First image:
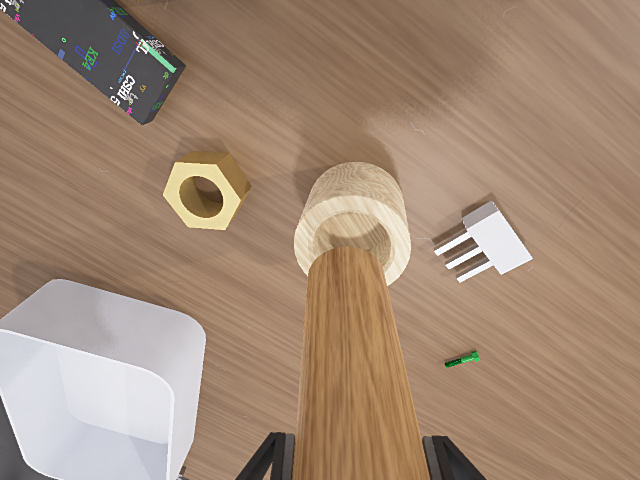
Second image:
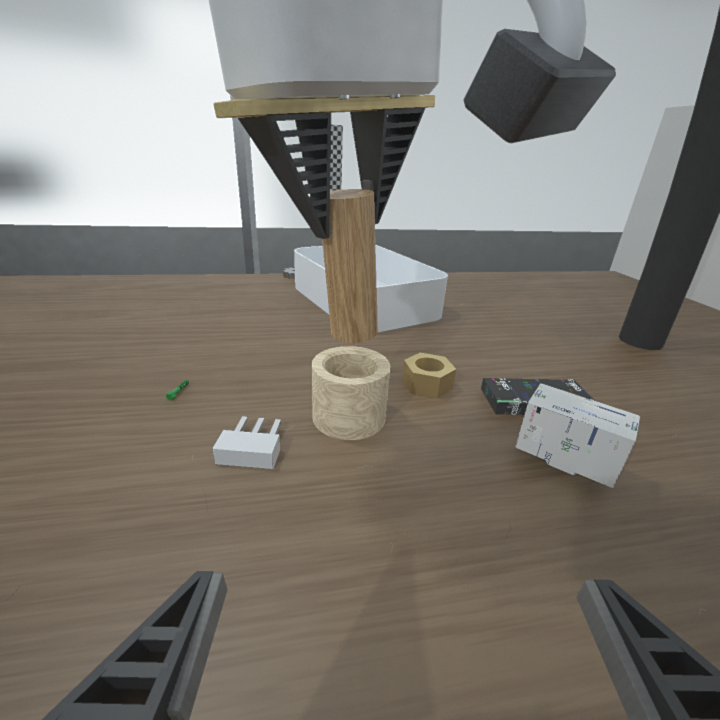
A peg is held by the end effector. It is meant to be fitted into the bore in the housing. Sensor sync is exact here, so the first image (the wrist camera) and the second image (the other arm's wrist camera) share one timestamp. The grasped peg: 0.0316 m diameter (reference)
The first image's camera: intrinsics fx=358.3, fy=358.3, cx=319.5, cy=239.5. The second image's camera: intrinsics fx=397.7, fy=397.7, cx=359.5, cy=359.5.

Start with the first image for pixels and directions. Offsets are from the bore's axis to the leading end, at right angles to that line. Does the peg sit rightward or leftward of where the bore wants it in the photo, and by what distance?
Leftward, 0.8 mm
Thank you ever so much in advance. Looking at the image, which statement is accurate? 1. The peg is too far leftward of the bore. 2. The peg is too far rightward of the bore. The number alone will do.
1
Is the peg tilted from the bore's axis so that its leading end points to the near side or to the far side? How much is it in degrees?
1° to the near side
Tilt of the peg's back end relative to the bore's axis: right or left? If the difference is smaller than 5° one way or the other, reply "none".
Right
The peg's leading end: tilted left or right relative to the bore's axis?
Left
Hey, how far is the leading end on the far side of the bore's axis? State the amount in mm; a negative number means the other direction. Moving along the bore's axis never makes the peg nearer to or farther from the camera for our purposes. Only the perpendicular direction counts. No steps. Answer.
-1.1
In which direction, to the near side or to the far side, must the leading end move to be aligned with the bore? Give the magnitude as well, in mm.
1.1 mm to the far side
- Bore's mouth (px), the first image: (350, 249)
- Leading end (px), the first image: (345, 278)
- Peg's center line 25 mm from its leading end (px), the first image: (349, 322)
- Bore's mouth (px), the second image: (351, 363)
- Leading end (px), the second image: (354, 331)
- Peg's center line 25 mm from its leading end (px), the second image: (352, 296)
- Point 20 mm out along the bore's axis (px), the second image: (352, 337)
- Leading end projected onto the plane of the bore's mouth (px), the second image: (353, 363)
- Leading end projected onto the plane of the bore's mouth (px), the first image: (349, 247)
